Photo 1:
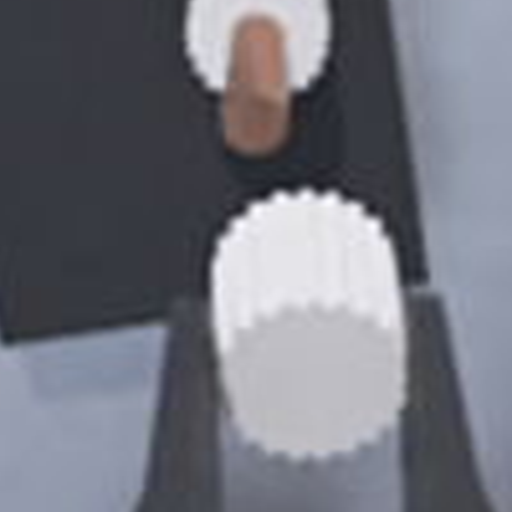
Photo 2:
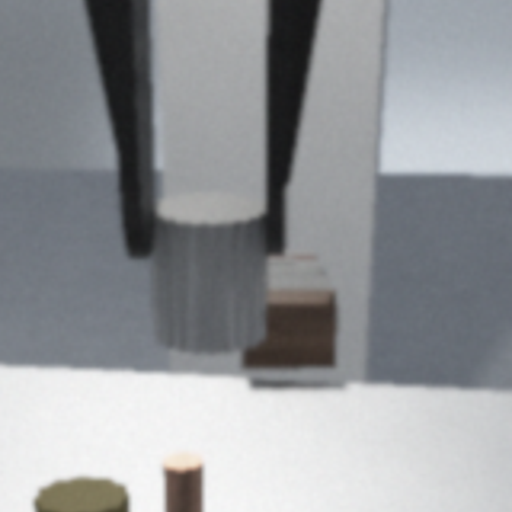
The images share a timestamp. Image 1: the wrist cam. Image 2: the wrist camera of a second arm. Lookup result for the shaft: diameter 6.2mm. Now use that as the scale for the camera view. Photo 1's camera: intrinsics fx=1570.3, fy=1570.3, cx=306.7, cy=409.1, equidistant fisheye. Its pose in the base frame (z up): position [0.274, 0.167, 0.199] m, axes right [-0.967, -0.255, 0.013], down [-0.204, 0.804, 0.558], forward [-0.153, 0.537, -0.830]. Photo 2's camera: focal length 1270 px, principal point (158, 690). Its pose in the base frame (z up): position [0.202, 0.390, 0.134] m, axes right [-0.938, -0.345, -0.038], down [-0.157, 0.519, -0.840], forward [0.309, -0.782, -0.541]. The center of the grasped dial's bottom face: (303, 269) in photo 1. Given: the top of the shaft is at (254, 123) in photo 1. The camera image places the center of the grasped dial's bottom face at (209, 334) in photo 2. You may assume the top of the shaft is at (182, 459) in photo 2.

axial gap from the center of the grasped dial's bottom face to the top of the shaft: 20.0 mm
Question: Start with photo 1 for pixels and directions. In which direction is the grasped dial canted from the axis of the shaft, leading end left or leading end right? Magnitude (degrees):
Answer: 2° left
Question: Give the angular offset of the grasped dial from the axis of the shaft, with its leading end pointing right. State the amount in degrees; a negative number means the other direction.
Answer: -2
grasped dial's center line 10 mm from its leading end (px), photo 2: (209, 259)
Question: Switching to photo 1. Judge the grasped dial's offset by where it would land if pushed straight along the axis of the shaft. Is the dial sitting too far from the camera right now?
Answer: Yes
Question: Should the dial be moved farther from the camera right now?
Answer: No
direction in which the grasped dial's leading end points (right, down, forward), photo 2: [0.02, 0.81, 0.58]
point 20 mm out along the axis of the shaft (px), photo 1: (250, 218)
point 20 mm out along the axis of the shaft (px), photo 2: (178, 324)
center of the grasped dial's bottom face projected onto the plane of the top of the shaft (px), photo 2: (211, 473)
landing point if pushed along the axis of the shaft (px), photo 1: (301, 169)
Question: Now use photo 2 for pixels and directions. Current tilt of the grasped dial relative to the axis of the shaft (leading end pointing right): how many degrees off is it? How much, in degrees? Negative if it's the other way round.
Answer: -1
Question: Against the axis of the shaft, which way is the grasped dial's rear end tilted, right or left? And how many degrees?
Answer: 1° right
